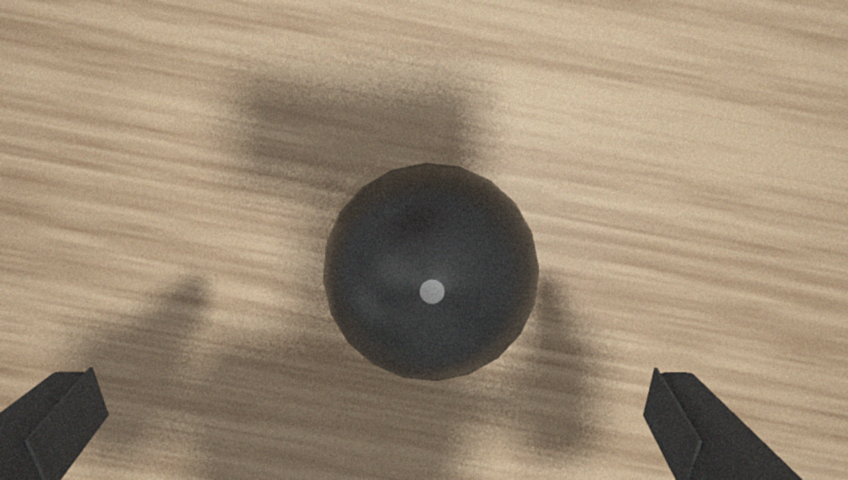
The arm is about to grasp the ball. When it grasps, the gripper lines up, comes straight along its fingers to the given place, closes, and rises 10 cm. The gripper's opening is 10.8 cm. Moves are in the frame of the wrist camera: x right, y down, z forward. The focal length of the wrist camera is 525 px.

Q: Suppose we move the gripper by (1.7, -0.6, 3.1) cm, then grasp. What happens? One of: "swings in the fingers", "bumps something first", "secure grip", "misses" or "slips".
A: slips

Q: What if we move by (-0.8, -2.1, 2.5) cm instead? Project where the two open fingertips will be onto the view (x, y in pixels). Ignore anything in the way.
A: (130, 275) and (571, 276)

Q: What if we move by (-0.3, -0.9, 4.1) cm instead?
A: (182, 317) and (575, 317)
